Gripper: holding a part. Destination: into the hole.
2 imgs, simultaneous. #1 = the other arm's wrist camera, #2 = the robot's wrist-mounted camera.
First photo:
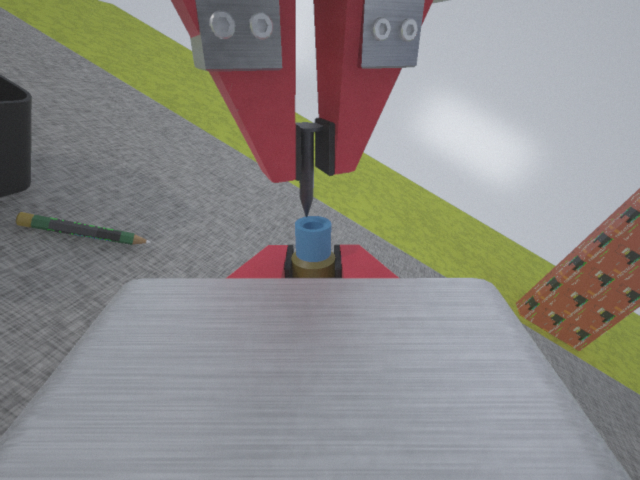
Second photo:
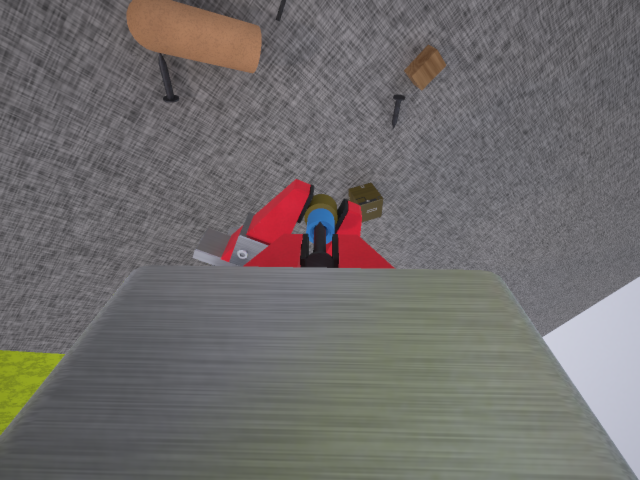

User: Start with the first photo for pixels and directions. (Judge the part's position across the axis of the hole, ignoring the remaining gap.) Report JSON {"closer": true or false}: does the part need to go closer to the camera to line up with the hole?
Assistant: {"closer": true}

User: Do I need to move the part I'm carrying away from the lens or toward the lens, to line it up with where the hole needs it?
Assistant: I need to move it toward the lens.

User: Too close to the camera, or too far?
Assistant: Too far.

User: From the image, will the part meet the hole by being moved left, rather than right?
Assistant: No

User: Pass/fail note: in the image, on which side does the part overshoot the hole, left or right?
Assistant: Left

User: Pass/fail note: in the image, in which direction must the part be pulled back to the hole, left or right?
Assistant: Right
